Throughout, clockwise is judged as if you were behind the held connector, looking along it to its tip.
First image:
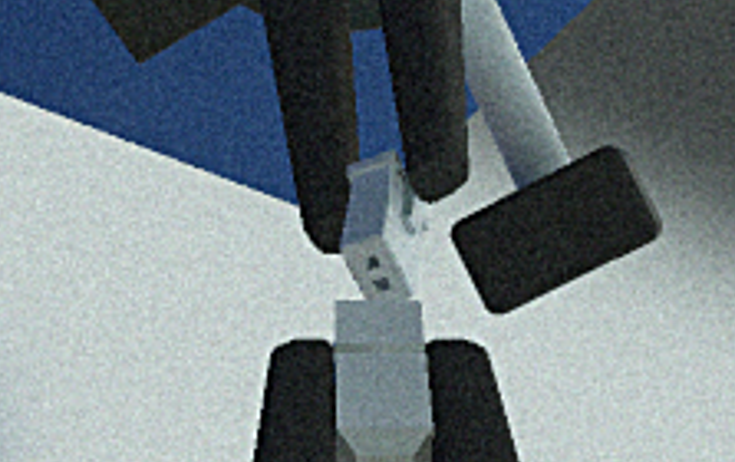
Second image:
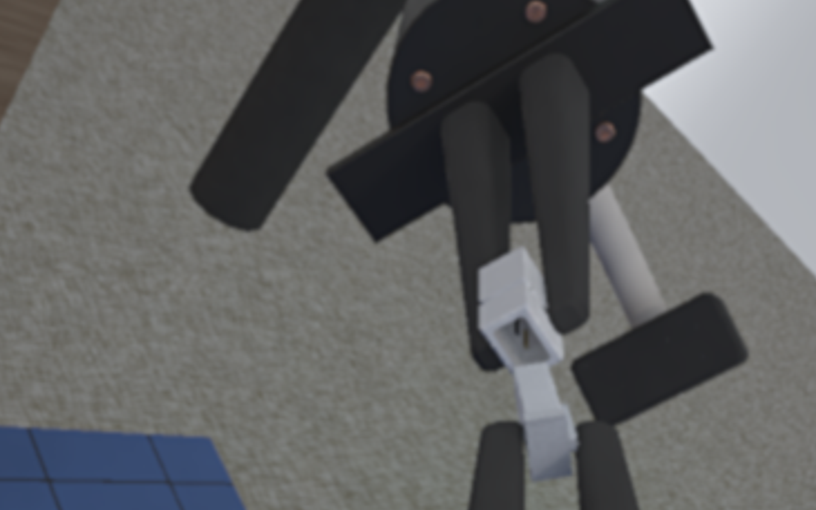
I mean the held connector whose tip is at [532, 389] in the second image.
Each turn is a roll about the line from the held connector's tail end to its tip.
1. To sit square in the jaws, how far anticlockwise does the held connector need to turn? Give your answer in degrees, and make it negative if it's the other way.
-7

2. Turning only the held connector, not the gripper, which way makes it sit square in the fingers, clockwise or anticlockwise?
Clockwise
